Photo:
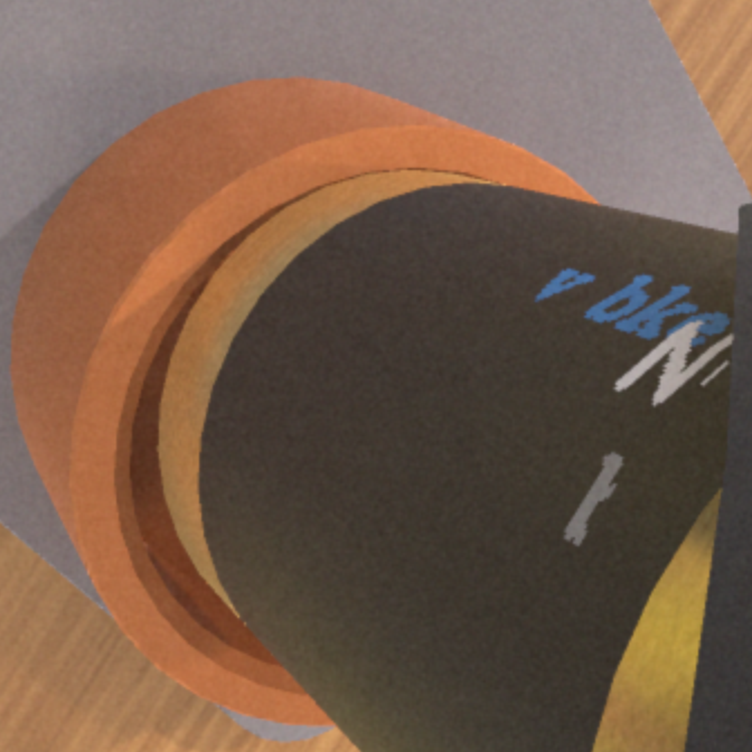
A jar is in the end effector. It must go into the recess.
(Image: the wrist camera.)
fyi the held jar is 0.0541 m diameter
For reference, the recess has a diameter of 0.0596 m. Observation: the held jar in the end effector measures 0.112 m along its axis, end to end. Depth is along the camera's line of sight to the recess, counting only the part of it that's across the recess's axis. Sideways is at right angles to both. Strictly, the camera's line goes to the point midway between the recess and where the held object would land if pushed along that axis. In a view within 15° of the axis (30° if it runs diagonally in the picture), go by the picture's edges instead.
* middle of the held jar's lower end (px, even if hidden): [399, 419]
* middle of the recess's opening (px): [401, 450]
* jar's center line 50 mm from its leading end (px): [664, 571]
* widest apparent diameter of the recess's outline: 528 px
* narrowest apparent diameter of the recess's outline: 452 px
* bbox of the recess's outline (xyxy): [135, 187, 624, 682]
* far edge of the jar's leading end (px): [536, 540]
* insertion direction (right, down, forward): [-0.48, -0.38, 0.79]
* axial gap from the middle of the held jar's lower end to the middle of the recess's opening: 2.6 mm
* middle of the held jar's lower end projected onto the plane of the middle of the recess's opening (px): [390, 411]
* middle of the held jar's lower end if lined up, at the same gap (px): [410, 459]

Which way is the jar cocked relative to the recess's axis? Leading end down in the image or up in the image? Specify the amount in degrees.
down, 5 degrees

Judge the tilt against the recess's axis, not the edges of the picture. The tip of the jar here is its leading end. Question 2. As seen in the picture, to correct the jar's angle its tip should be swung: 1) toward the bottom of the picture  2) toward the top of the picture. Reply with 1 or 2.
2

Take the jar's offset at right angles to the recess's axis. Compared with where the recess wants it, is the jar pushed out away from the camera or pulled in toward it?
Pulled in

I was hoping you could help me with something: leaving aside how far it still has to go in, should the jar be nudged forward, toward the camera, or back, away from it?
back
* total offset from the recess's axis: 5.1 mm
